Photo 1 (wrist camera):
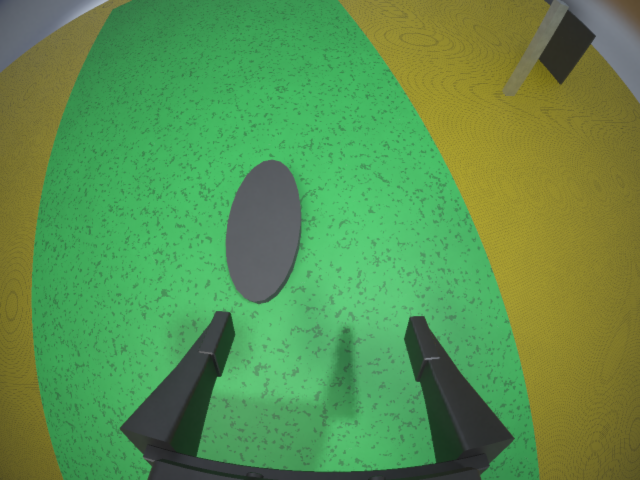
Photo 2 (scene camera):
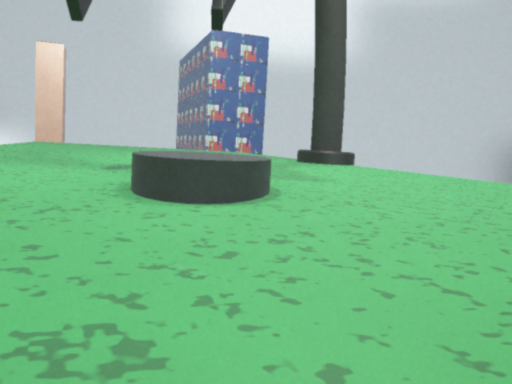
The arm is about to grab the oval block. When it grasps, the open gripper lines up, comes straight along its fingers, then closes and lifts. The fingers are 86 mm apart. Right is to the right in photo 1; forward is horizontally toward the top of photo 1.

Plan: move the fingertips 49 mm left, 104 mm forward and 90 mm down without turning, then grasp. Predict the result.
It's held firmly, and lifts cleanly.
